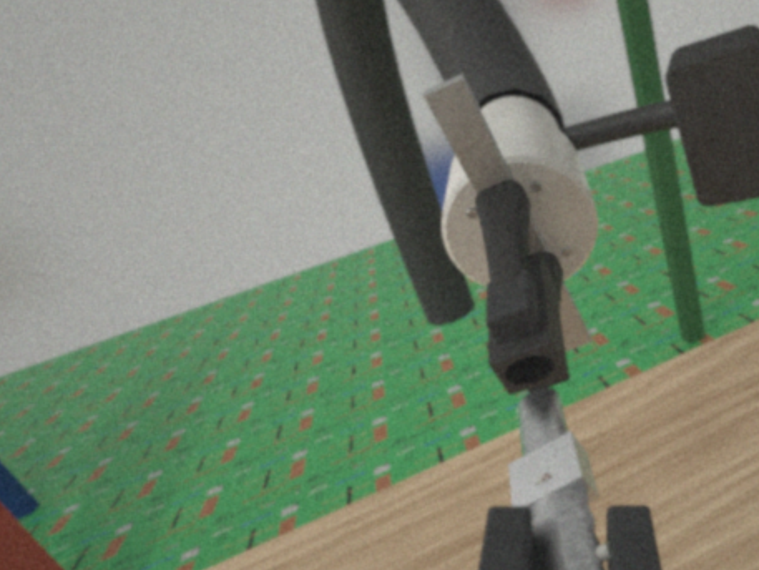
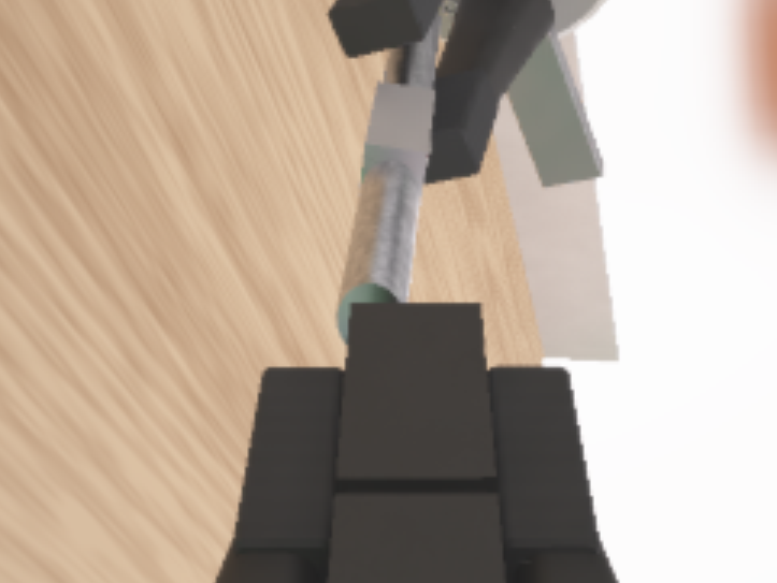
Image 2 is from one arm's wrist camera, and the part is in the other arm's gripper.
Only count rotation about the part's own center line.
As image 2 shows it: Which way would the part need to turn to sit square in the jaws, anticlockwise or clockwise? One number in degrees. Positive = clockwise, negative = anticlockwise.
-29

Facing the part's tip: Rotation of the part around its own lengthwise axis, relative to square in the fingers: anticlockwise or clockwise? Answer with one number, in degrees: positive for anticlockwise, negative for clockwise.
-29

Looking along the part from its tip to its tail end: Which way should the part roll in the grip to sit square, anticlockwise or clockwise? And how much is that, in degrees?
Anticlockwise, 29 degrees

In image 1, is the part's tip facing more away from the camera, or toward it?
Away

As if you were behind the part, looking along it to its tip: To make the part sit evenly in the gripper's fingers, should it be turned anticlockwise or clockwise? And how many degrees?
Clockwise, 29 degrees
